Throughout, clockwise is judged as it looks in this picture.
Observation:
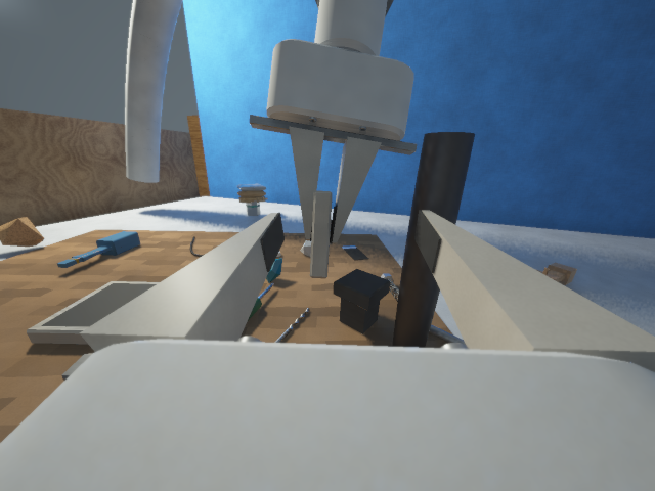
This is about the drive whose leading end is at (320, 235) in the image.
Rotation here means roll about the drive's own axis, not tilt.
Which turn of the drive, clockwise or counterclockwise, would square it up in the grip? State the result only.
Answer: Clockwise
